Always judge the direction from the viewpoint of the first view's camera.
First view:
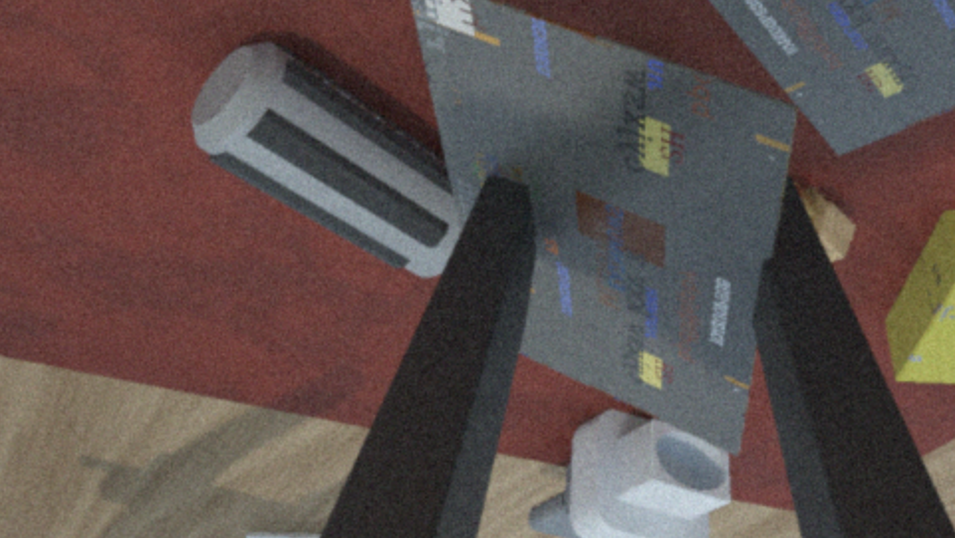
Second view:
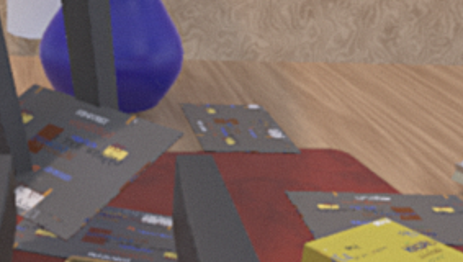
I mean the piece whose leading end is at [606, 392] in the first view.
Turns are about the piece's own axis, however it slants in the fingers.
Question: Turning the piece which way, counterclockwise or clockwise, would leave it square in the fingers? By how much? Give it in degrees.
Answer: 28° counterclockwise
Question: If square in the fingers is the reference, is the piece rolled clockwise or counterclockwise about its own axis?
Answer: clockwise
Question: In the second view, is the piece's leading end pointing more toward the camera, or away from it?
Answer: toward
